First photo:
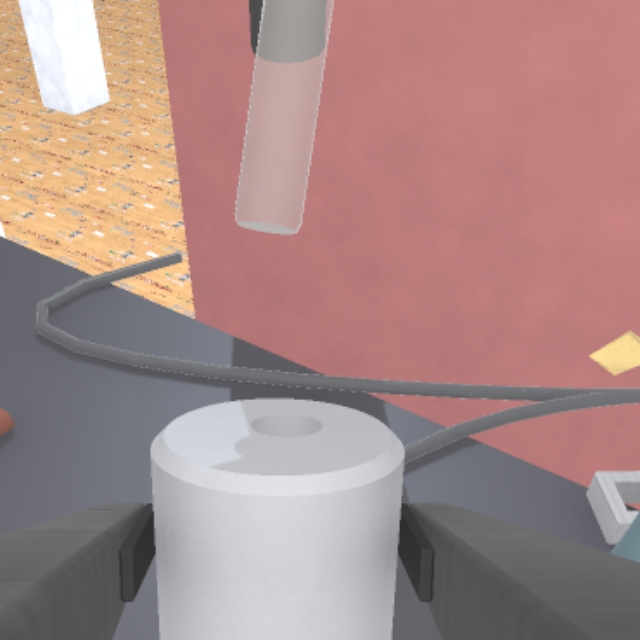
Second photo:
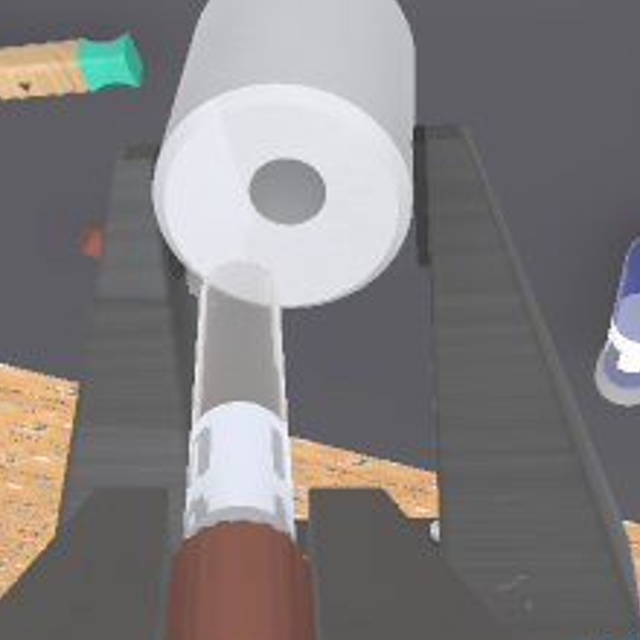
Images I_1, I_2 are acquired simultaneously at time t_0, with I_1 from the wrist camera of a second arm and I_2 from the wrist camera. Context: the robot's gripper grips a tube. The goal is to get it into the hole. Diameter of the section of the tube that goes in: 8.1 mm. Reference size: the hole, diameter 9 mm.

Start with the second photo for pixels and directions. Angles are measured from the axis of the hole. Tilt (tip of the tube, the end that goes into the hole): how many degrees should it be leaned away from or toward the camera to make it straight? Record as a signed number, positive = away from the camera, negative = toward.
-13.4°
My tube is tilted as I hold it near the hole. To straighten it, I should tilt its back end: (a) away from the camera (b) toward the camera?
a
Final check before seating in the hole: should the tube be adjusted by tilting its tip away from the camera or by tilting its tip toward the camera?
It should be adjusted by tilting its tip 13.4° toward the camera.
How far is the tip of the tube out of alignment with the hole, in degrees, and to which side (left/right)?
4.4 degrees, left
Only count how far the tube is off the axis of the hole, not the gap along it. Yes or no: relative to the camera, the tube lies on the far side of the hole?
No
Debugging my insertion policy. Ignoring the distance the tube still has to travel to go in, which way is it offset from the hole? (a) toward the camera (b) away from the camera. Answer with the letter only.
a
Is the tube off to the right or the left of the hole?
It's off to the left.
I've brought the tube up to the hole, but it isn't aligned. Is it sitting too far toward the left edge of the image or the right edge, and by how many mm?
The left edge, 3.4 mm
